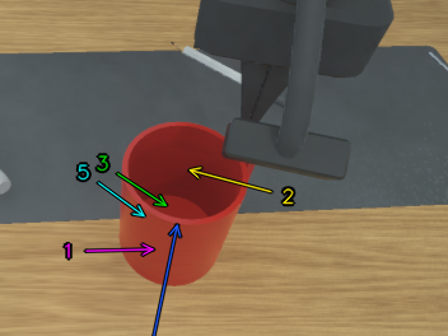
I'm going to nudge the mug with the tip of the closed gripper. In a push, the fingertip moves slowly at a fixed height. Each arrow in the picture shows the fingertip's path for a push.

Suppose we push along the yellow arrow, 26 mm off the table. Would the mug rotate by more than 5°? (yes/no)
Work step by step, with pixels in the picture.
The push goes from [271, 191] to [190, 170].
In the picture, it goes mostly left.
The center of mass is at [181, 207]. Projected to the push's height, it's at [179, 216].
The push's line passes above the center of mass.
Pushing left, above the center of mass, turns it counterclockwise.
Answer: yes
